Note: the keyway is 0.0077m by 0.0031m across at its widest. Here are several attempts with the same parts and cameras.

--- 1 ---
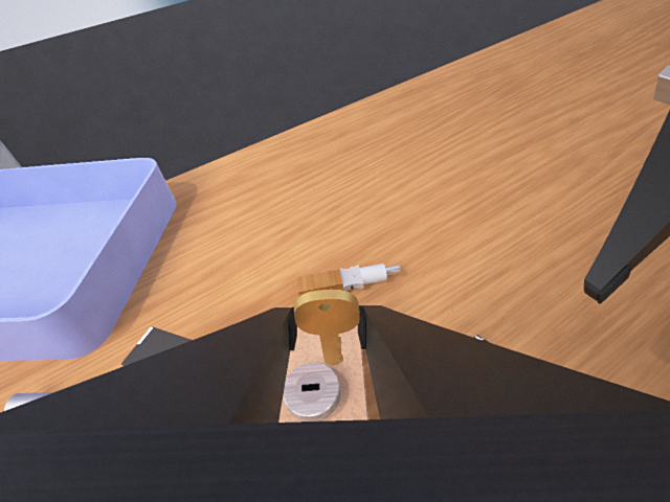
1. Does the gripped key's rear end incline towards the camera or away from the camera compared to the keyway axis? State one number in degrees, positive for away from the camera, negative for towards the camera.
-3.4
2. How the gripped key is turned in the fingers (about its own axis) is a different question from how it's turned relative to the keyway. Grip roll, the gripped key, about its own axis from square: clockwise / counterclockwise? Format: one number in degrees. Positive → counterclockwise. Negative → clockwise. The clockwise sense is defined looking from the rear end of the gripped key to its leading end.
0.4
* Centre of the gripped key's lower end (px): [334, 362]
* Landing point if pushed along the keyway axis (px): [339, 383]
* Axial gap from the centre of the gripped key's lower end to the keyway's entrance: 17.3 mm

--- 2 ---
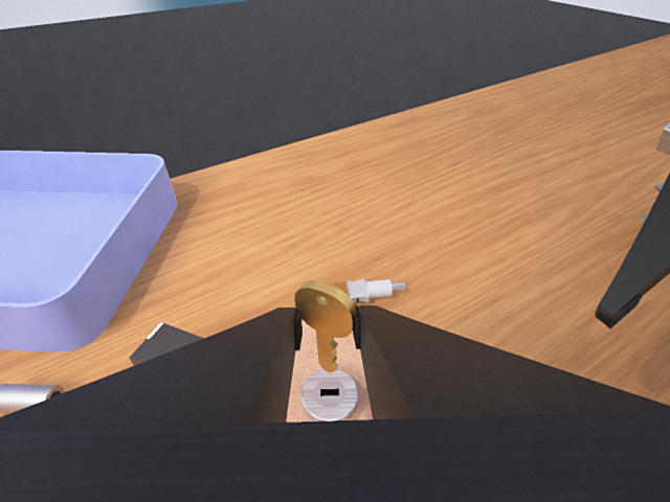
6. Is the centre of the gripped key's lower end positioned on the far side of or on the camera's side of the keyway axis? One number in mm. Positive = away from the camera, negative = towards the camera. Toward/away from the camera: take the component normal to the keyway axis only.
-2.3
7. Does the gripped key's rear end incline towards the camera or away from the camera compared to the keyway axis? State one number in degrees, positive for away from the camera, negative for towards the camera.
1.5
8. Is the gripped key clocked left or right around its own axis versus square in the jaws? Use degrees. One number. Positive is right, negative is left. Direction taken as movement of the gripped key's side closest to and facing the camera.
-28.6
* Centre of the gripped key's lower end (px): [329, 369]
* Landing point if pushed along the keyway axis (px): [329, 397]
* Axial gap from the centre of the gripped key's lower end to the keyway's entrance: 21.5 mm

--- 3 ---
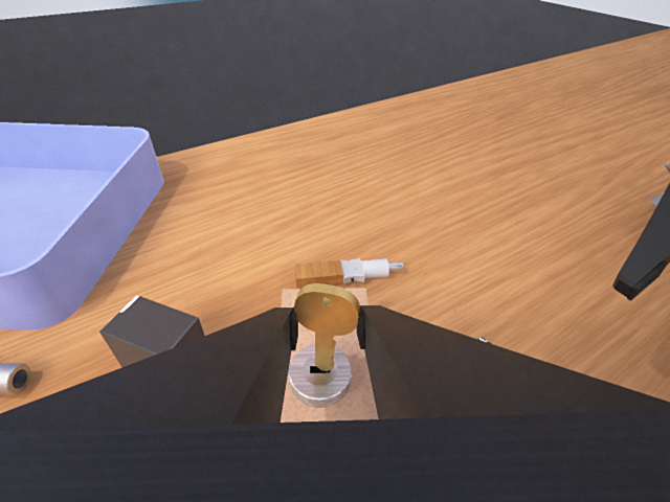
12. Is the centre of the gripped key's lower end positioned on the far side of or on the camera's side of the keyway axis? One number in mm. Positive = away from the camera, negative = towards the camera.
0.5
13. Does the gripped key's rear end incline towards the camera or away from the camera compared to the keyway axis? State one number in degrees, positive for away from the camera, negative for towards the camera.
-0.1
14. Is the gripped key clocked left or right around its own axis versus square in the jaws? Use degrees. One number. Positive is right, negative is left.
-12.3
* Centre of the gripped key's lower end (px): [324, 367]
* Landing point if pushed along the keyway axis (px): [324, 368]
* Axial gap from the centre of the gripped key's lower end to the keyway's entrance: 0.3 mm

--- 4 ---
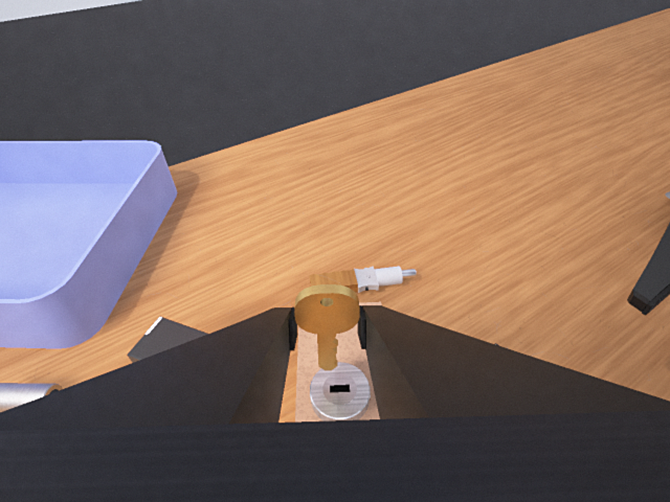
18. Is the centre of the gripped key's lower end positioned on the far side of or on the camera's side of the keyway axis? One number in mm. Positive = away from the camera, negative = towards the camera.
3.3
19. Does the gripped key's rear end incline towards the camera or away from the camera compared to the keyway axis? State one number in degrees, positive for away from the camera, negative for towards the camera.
1.8
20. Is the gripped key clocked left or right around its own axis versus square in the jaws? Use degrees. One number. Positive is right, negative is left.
0.0
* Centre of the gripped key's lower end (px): [328, 367]
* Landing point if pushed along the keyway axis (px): [329, 381]
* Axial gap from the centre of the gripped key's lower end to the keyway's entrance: 10.3 mm

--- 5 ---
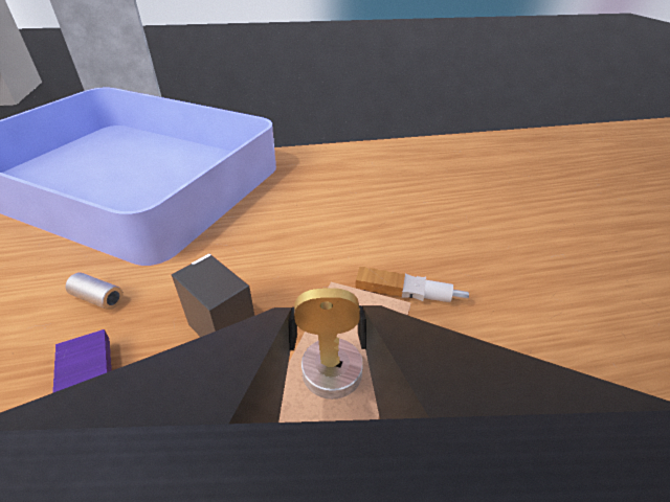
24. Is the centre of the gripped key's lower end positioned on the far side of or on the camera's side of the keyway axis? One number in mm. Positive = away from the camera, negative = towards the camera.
-1.1
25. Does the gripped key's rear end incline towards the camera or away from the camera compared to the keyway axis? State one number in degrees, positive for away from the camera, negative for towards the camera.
-6.2
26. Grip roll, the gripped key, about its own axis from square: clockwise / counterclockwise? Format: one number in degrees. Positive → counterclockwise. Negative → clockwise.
0.1
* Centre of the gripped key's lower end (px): [330, 363]
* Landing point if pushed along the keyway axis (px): [330, 364]
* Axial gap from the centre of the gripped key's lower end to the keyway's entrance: 0.3 mm

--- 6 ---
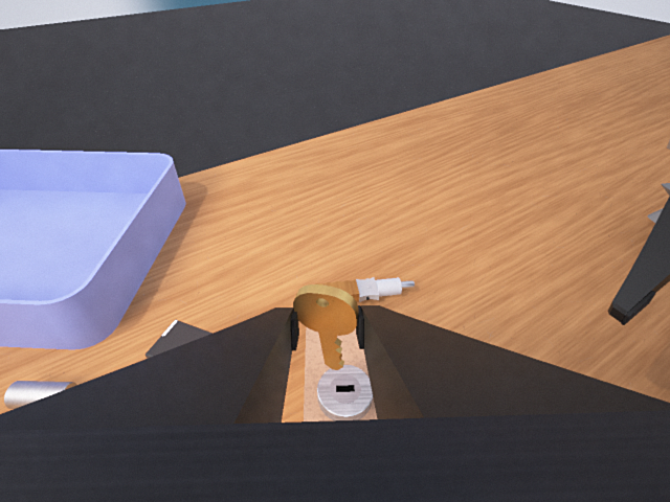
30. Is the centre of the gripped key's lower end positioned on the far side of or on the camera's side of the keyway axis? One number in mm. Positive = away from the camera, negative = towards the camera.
-3.3
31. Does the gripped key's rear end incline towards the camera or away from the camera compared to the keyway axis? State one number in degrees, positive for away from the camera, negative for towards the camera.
-0.8
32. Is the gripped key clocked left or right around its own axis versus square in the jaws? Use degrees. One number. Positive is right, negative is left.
-16.3
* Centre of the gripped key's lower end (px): [335, 367]
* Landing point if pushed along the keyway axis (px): [335, 396]
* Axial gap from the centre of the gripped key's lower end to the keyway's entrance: 21.8 mm

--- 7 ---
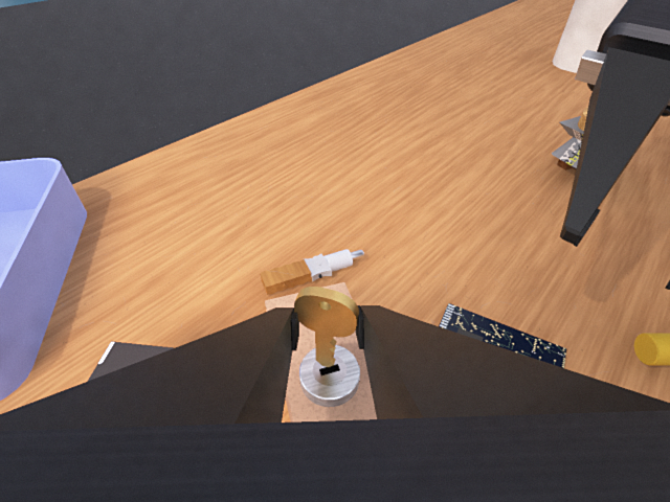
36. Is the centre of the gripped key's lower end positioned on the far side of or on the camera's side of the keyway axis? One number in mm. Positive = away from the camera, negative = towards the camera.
0.4
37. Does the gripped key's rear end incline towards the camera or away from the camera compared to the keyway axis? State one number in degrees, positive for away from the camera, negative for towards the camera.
-3.0
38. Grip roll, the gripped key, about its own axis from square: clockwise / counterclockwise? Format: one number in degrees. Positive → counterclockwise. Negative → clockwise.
-17.7
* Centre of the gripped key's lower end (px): [325, 363]
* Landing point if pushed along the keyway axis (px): [326, 369]
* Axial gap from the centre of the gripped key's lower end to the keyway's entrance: 4.0 mm

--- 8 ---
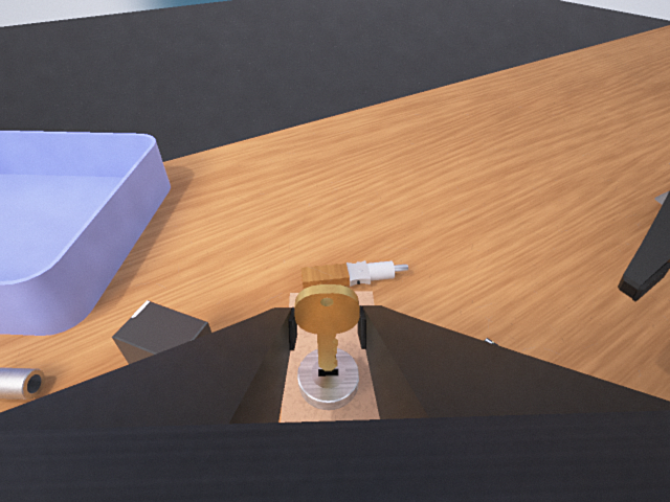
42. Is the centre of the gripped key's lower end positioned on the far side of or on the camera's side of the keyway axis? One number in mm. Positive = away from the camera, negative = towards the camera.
0.0
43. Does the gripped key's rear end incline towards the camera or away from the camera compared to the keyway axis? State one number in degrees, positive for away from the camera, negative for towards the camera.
0.0
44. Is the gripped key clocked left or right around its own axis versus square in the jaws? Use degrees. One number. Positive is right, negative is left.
0.0
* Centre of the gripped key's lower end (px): [328, 367]
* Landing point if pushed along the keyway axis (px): [328, 372]
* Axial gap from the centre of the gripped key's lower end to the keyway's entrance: 3.2 mm
